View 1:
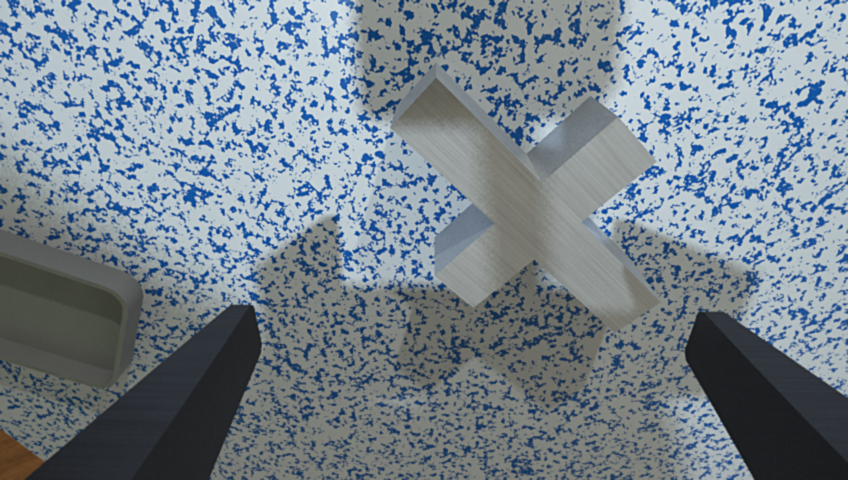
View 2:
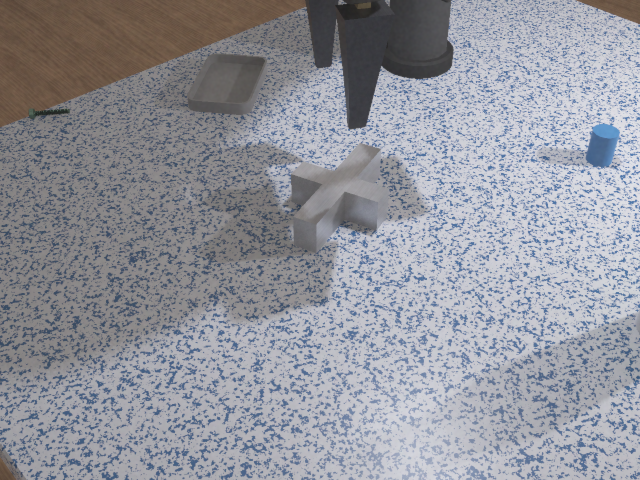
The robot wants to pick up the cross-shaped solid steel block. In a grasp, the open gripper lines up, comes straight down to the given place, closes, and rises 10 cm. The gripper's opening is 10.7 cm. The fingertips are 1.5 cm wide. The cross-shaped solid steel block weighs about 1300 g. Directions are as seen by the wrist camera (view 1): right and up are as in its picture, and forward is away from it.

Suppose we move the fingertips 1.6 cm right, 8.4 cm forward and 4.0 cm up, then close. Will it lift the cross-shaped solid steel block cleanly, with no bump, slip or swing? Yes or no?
Yes
